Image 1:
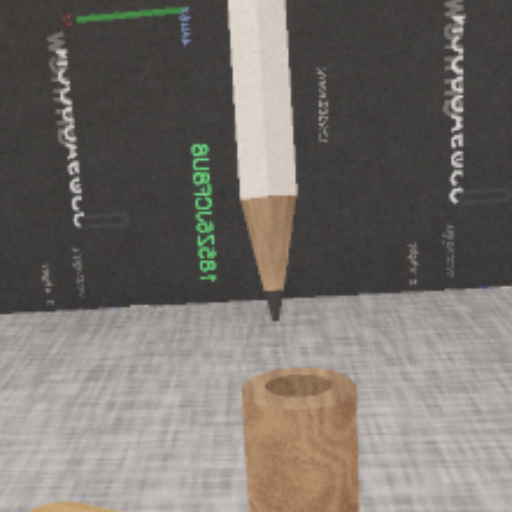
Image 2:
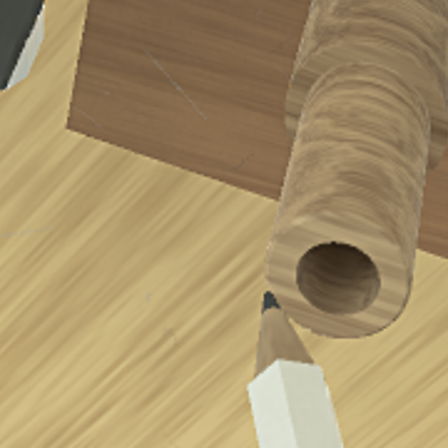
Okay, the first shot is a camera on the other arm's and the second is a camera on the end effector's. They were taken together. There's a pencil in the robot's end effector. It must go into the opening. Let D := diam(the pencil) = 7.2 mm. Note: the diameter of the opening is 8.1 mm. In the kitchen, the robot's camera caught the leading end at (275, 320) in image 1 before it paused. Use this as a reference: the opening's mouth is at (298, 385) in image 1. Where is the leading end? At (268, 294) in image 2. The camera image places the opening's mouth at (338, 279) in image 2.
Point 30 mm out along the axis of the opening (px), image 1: (288, 135)
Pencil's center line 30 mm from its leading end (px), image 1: (259, 53)
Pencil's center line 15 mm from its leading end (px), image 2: (292, 401)
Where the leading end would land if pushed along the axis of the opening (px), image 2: (282, 236)
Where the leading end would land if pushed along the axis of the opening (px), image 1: (279, 404)

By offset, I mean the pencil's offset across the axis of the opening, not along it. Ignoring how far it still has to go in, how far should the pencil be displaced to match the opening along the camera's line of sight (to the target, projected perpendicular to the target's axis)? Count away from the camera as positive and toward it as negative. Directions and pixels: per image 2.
+2.9 mm

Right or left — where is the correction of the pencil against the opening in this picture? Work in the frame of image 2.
Right

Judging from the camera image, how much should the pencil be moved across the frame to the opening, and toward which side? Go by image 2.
5.8 mm toward the right

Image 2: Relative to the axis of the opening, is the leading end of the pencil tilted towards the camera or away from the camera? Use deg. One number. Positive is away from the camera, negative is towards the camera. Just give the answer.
-1

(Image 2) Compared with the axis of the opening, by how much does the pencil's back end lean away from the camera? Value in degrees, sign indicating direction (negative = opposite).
1

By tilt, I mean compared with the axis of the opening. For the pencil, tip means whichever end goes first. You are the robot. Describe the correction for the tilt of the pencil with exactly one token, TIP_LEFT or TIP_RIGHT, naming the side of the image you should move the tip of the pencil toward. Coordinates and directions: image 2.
TIP_RIGHT

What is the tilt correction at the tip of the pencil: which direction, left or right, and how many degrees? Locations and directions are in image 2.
Right, 15°
